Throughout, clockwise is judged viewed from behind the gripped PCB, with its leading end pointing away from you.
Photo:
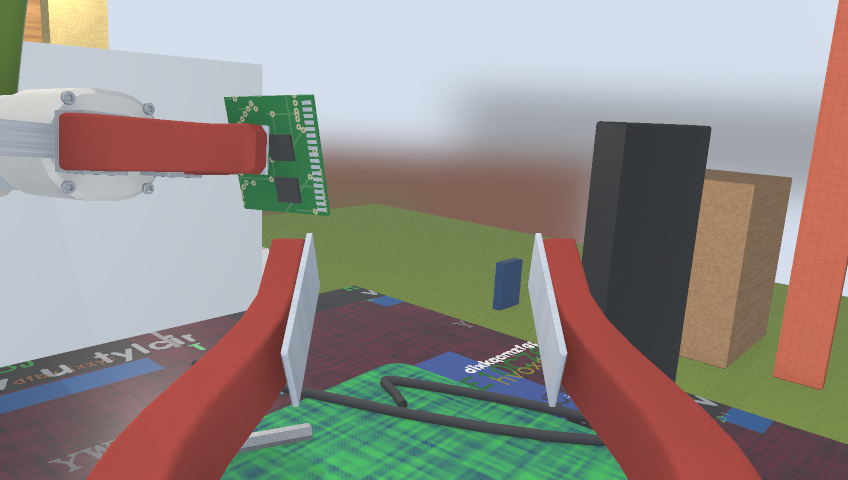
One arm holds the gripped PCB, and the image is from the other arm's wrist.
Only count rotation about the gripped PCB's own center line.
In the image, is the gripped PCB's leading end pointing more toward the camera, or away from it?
toward
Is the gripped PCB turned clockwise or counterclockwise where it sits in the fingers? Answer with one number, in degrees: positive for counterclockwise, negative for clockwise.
-16
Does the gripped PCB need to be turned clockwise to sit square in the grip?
no
